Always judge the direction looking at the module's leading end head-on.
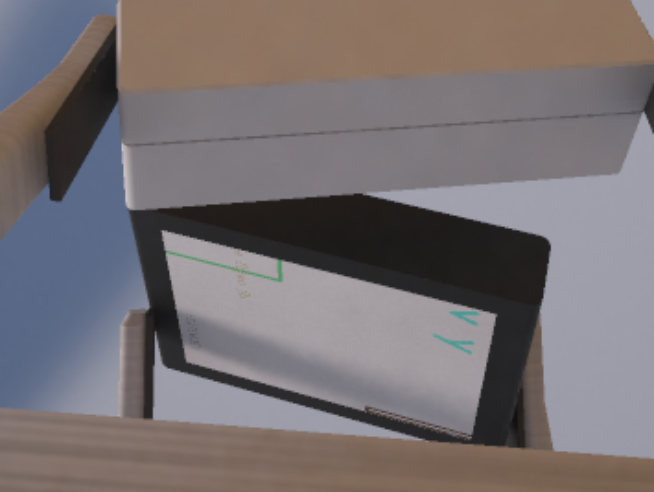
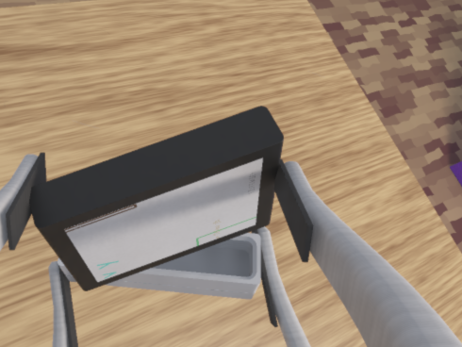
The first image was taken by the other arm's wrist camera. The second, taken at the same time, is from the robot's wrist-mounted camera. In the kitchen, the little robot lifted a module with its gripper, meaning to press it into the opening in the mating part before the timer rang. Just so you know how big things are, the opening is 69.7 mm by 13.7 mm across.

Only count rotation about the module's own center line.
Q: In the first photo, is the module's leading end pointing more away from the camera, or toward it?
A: Toward
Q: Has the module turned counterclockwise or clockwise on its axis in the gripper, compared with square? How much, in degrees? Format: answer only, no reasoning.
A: 21.0 degrees clockwise
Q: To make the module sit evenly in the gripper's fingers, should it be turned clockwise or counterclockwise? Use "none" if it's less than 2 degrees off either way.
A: Counterclockwise
